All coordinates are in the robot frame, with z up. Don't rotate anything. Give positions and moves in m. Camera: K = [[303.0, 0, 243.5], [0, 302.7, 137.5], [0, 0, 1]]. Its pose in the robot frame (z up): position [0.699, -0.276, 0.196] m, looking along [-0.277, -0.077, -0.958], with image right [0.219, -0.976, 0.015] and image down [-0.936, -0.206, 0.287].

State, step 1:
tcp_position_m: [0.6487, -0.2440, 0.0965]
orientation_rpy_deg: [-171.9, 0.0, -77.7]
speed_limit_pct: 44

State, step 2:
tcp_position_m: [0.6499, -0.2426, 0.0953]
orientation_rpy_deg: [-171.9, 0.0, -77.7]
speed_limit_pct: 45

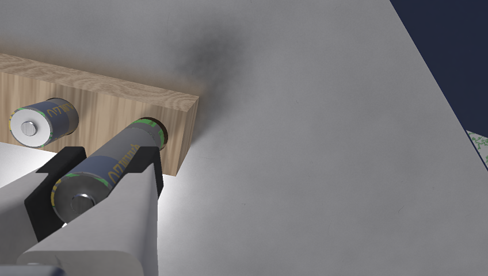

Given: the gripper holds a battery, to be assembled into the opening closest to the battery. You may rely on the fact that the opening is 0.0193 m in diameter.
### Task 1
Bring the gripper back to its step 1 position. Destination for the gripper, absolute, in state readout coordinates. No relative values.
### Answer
[0.6487, -0.2440, 0.0965]

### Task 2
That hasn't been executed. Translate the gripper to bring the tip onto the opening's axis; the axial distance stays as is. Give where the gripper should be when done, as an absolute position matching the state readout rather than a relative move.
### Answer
[0.6490, -0.2428, 0.0953]

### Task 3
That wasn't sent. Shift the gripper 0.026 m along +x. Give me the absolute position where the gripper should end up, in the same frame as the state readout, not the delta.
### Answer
[0.6759, -0.2426, 0.0953]
